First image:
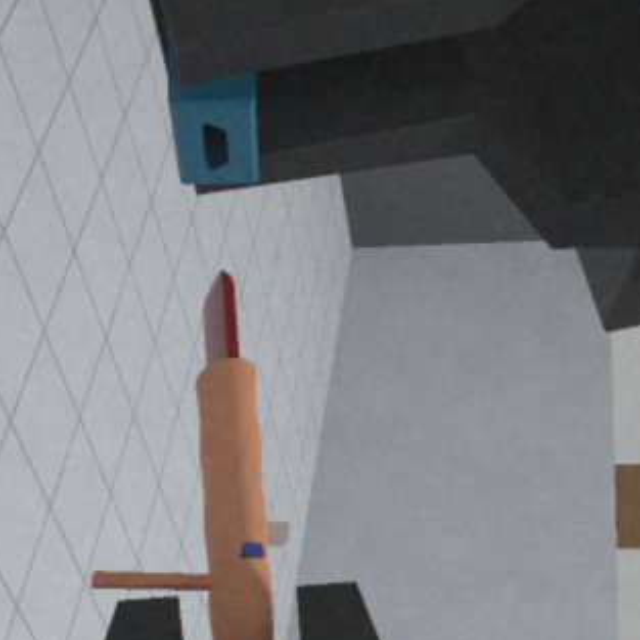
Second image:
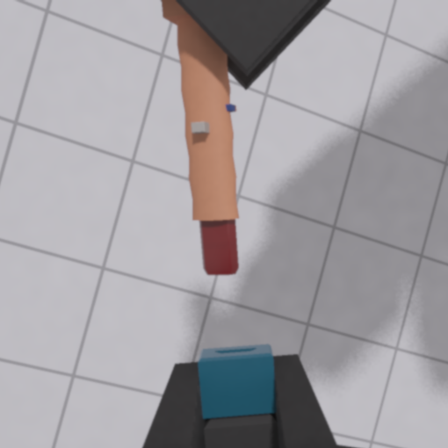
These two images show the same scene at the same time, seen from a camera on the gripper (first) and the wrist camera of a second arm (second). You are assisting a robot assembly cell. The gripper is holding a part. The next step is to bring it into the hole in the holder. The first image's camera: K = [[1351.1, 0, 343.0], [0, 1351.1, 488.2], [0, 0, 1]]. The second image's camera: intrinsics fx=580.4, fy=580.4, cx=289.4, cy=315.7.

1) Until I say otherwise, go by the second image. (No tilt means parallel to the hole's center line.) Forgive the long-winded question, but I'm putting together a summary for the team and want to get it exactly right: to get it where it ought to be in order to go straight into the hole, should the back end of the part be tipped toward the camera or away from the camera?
Away

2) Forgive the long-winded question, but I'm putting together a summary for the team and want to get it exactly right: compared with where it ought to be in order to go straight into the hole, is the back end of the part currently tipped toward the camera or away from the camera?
Toward

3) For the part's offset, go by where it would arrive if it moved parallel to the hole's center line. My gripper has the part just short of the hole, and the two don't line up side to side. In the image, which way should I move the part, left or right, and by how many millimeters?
Right, 1.4 mm

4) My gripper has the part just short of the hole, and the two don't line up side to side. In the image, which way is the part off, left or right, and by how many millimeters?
Left, 1.4 mm

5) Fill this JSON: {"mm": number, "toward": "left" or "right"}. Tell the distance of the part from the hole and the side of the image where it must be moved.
{"mm": 1.4, "toward": "right"}
